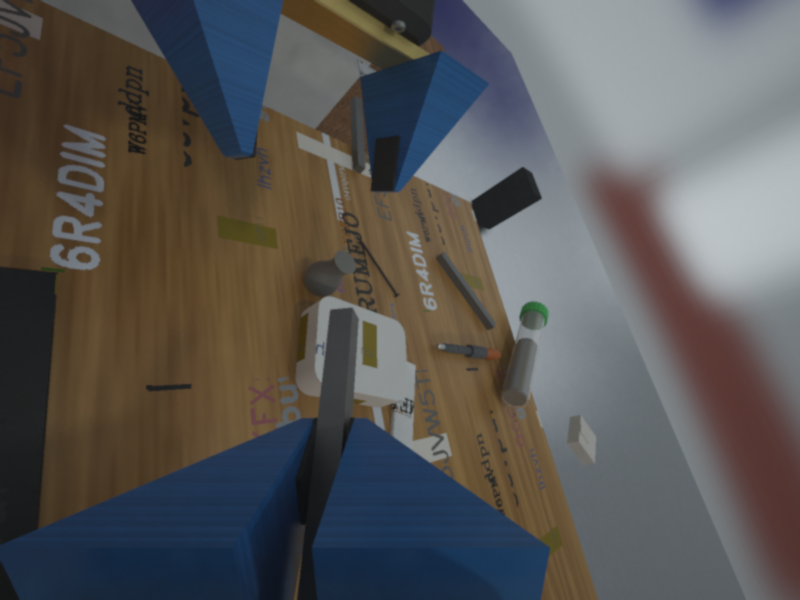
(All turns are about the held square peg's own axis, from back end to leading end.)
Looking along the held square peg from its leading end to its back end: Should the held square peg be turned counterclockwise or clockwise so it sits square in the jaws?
counterclockwise
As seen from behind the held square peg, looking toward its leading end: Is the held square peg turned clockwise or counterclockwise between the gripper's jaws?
counterclockwise
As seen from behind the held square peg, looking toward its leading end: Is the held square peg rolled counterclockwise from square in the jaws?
yes
